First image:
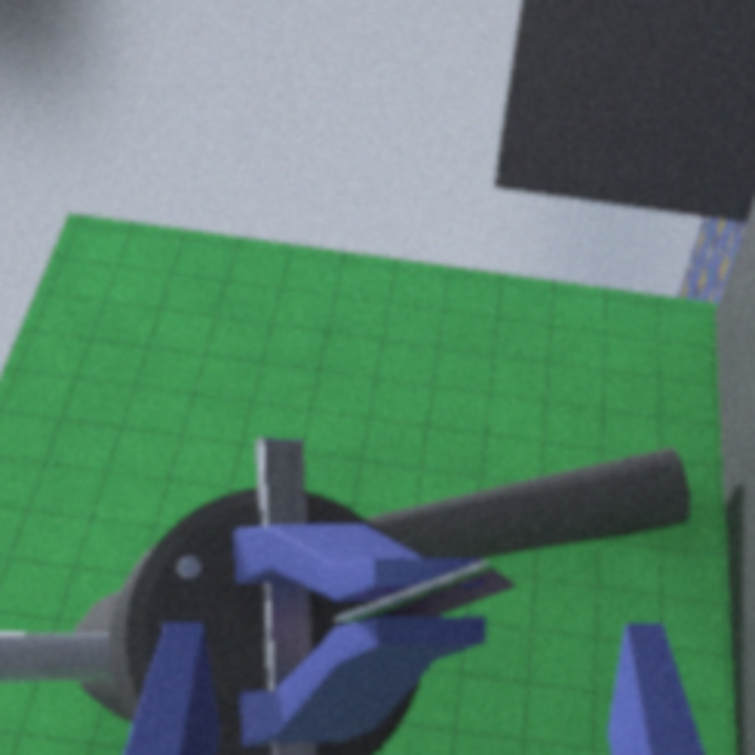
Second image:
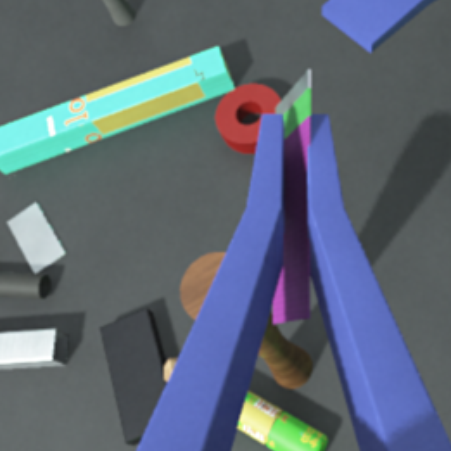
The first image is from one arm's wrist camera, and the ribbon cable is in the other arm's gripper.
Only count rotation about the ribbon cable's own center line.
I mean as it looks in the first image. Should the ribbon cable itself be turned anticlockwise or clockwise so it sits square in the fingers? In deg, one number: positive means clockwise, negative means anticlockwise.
18

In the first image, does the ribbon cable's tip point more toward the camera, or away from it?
Toward

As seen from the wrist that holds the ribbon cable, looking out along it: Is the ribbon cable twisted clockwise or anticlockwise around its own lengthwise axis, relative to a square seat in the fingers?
Clockwise

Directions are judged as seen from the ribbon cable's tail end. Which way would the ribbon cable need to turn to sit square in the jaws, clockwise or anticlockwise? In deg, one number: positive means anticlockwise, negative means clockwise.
18
